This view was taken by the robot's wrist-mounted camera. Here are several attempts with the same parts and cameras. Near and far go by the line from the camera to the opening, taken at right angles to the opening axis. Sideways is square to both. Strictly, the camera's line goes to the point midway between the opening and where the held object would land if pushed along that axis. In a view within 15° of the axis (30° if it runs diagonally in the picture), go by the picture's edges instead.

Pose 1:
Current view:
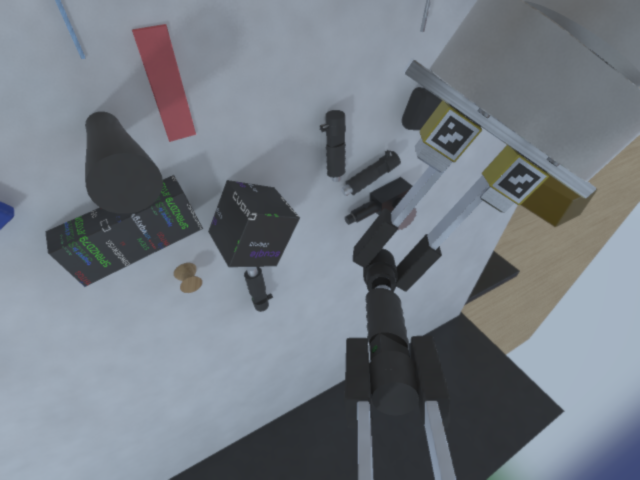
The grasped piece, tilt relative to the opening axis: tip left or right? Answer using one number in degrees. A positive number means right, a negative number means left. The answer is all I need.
0.0

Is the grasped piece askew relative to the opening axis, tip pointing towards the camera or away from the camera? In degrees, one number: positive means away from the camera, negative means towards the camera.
0.0

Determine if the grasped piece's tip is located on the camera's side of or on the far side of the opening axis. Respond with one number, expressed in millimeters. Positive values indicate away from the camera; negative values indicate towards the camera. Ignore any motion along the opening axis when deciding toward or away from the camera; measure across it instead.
0

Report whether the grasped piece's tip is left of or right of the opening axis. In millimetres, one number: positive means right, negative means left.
0
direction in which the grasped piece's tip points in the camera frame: [0.08, -0.44, 0.89]

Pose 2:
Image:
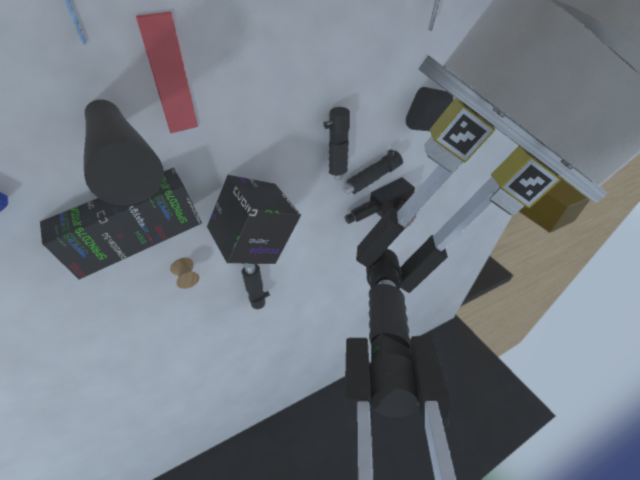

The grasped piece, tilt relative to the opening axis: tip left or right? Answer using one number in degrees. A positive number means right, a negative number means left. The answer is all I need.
+2.4

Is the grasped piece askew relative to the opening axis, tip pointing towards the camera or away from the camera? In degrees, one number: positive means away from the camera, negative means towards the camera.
-4.6

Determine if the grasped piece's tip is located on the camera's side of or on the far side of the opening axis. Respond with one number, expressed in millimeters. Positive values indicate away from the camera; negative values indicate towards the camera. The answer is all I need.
-2

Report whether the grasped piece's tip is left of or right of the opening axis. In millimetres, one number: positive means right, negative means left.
0
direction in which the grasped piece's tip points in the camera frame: [0.11, -0.52, 0.85]

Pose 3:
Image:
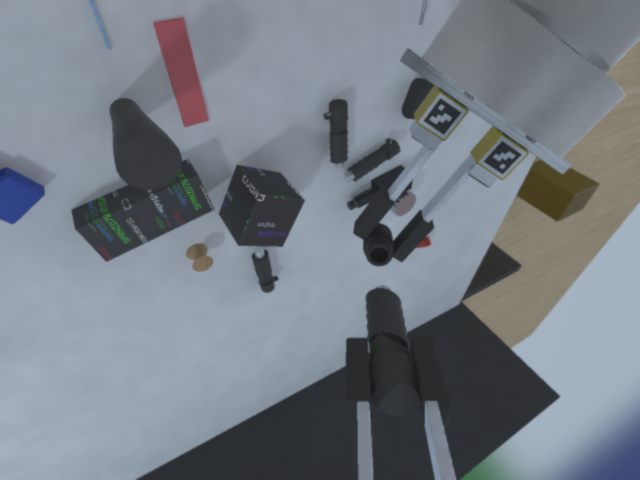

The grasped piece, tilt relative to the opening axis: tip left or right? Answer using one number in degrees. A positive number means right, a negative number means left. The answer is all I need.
-0.6

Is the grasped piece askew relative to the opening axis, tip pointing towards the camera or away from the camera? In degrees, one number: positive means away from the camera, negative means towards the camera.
+0.5

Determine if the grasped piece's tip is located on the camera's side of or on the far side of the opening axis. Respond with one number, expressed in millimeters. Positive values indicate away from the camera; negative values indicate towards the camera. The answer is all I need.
+4

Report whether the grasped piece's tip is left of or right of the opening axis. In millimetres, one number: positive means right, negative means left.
-1
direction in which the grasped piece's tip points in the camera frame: [0.08, -0.44, 0.89]

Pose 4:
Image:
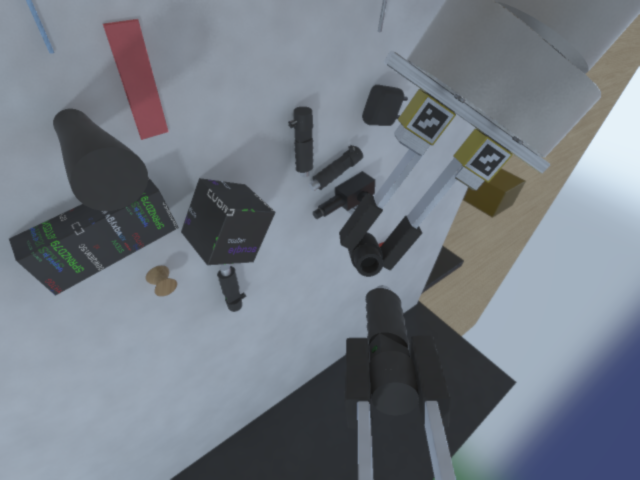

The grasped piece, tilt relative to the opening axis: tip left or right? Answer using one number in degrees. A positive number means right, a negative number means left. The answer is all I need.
+8.1

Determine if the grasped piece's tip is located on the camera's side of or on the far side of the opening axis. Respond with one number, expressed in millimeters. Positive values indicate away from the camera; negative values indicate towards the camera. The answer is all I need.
+4

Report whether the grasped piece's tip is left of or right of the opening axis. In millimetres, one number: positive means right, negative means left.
+1
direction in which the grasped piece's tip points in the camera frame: [0.08, -0.44, 0.89]

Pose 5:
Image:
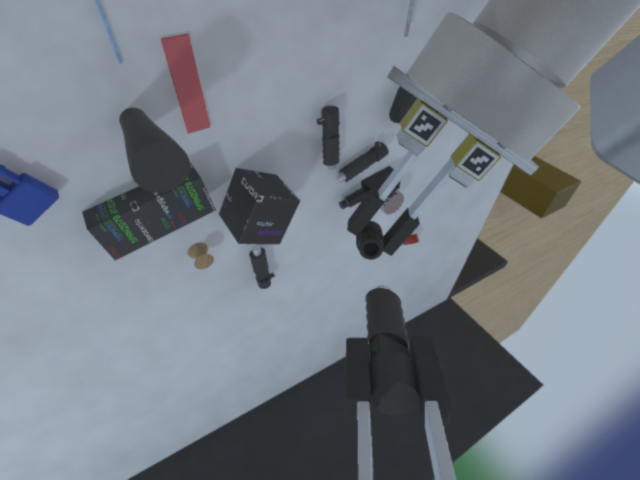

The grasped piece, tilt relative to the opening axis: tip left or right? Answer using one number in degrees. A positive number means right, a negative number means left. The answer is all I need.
+1.1

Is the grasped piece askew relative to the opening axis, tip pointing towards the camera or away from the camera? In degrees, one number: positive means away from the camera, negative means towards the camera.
+0.9

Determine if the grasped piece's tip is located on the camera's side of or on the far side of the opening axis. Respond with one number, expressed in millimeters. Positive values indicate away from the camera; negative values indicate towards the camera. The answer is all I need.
-3

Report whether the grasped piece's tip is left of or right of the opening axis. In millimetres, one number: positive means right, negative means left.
+3
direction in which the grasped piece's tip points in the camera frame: [0.08, -0.44, 0.89]

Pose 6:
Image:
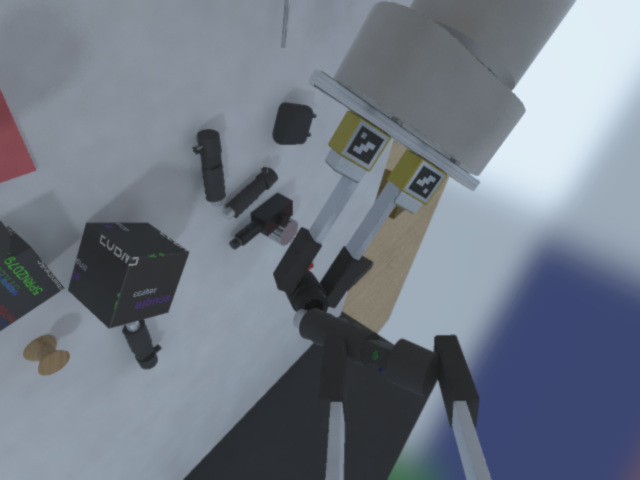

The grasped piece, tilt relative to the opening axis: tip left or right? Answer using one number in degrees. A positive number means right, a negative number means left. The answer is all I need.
-31.2

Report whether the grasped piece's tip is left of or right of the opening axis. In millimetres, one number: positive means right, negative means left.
-8
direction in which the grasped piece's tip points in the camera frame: [-0.78, -0.20, 0.59]

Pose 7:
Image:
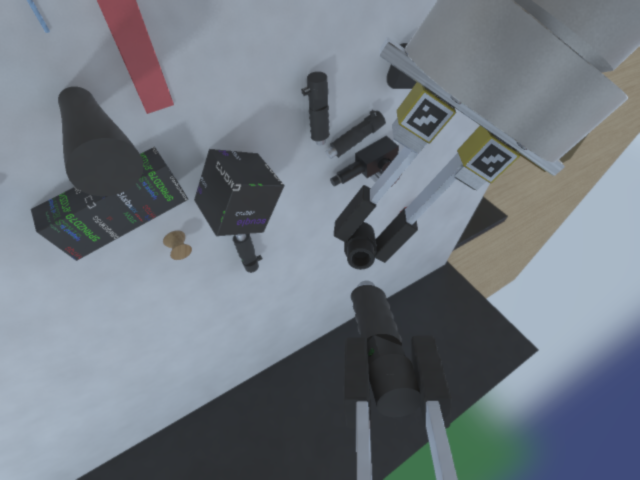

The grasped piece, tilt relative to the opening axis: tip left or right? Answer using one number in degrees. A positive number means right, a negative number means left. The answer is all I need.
-7.7

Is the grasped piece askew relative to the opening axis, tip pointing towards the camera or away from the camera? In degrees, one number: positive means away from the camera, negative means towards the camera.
+2.8

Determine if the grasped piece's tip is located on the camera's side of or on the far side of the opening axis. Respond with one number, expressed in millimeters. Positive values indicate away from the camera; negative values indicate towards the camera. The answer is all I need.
+1

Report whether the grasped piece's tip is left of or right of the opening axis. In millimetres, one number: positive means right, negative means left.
+1
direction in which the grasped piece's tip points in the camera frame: [-0.08, -0.51, 0.86]

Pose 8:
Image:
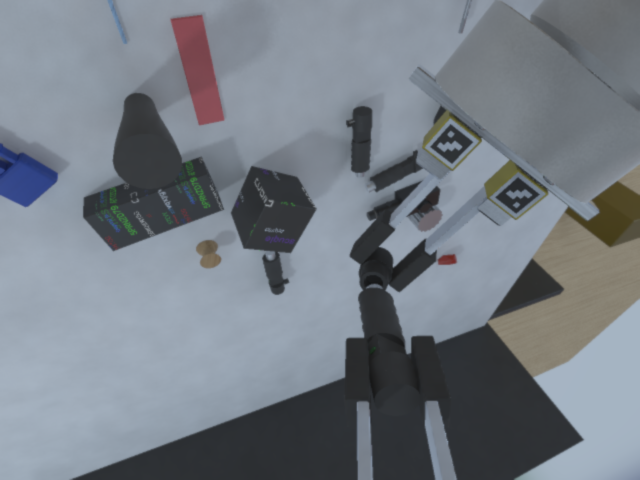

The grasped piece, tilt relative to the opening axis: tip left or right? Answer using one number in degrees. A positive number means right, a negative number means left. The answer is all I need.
-12.7

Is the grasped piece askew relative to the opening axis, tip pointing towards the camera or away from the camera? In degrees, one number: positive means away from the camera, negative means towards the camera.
+1.2

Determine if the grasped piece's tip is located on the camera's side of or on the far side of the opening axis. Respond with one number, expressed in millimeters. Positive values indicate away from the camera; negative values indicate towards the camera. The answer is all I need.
-3

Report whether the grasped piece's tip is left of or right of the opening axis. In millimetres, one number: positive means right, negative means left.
+1
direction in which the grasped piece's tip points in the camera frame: [0.00, -0.46, 0.89]
